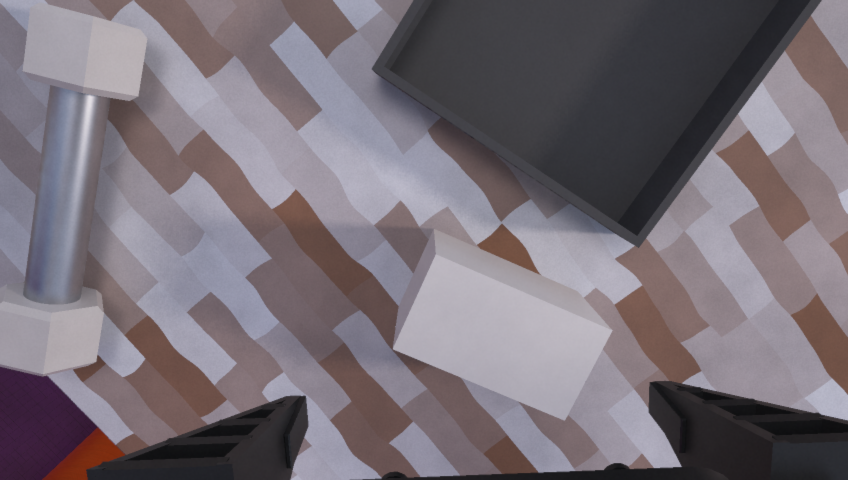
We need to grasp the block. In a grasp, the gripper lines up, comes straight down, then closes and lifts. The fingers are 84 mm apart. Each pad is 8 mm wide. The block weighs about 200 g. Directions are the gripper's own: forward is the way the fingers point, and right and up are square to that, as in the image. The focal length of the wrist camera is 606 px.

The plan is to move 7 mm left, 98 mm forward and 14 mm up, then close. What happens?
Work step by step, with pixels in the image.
Open fingertips: (332, 263) and (542, 254)
Their height above the table: 67 mm
Way in: clear.
Between the pads: nothing. They close 8 mm short of it.
Answer: The fingers miss it, and close on air.

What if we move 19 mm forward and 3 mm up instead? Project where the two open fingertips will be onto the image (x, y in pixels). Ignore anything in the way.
(319, 367) and (624, 355)

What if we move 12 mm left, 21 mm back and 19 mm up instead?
(223, 375) and (629, 359)

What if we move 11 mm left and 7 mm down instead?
(266, 437) and (603, 423)
